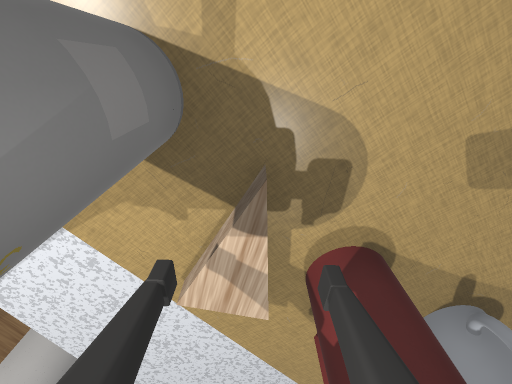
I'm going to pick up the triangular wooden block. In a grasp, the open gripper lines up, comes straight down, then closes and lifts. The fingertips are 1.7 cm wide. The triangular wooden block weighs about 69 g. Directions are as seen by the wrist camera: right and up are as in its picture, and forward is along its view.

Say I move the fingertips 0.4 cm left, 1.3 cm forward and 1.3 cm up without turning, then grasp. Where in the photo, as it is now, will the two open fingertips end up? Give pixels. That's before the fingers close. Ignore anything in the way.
(176, 244) and (307, 249)

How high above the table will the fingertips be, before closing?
3.2 cm

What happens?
The fingers miss it, and close on air.

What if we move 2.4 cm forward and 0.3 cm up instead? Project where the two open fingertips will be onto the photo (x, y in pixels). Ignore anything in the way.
(188, 256) and (310, 260)

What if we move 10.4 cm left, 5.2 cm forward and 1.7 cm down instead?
(68, 269) and (171, 273)

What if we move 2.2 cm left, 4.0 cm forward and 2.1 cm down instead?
(165, 281) and (276, 285)

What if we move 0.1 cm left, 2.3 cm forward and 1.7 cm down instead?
(186, 285) and (308, 288)
